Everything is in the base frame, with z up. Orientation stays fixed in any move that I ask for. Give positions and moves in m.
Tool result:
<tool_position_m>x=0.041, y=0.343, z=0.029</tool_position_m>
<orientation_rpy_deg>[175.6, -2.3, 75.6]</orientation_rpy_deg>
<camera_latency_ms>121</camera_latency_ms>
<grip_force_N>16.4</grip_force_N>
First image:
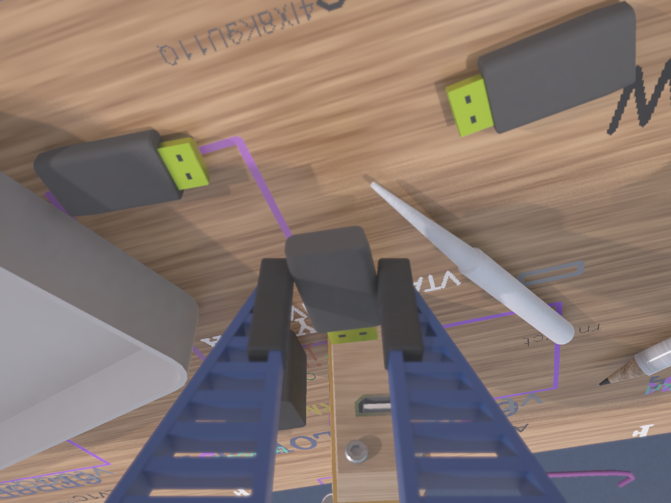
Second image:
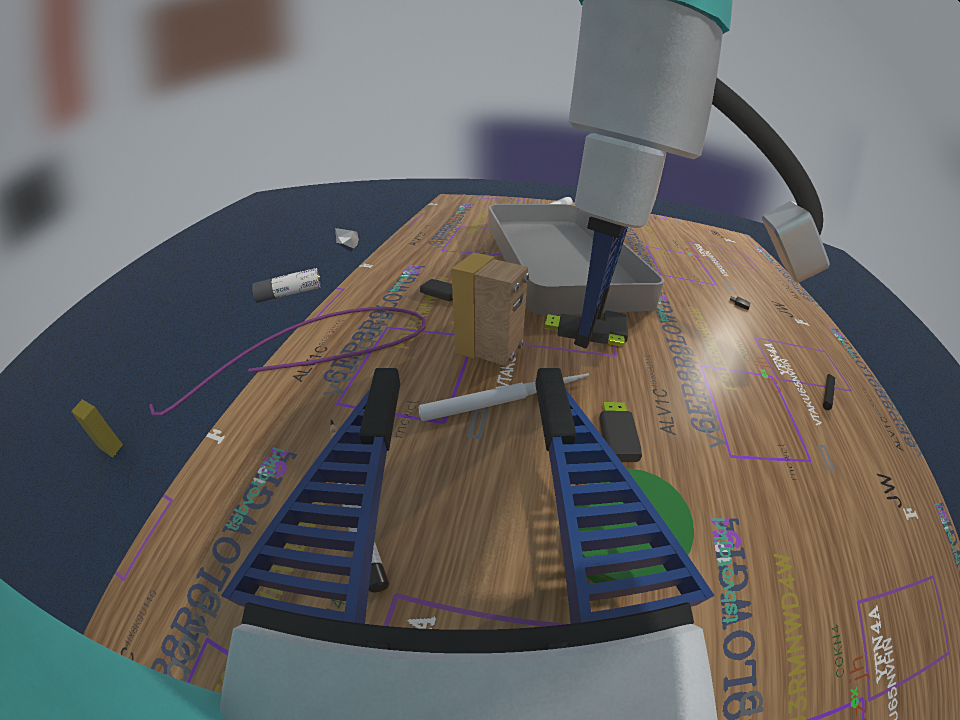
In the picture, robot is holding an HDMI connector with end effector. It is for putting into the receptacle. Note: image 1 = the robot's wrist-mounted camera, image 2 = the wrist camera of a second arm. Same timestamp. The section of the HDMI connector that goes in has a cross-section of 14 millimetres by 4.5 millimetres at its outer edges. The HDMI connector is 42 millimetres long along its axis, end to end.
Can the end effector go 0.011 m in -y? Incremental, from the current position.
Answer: x=0.000, y=-0.011, z=0.000
